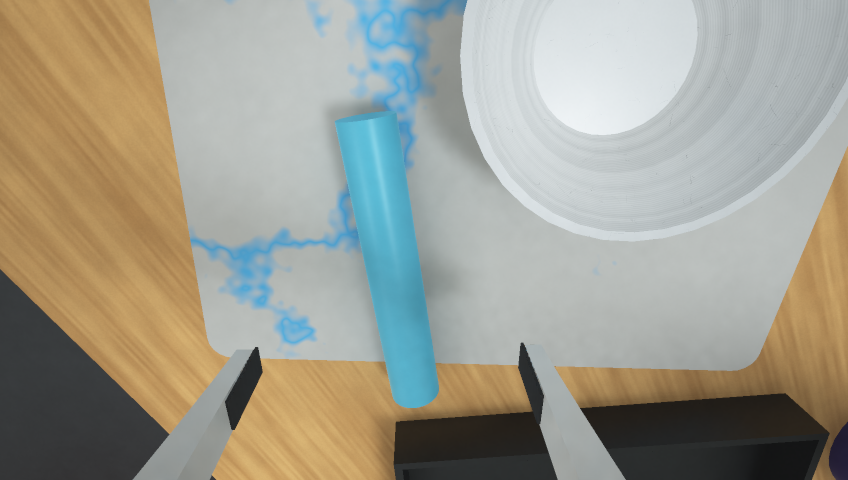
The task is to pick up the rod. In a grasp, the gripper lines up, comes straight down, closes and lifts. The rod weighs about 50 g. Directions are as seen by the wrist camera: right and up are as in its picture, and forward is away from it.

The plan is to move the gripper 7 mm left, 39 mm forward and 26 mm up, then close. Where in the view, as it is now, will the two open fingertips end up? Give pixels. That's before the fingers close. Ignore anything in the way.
(277, 278) and (484, 275)

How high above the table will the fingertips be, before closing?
4 mm

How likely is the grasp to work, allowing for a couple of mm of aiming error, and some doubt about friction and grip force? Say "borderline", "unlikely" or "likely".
likely

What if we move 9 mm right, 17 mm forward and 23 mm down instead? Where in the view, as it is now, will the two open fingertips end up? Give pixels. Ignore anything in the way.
(299, 404) and (531, 399)

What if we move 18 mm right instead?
(310, 359) and (568, 355)

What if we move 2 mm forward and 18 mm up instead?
(264, 309) and (519, 306)

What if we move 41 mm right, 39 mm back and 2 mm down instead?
(358, 405) and (699, 399)

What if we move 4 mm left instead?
(249, 359) and (508, 355)

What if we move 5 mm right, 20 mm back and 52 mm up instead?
(250, 211) and (547, 208)
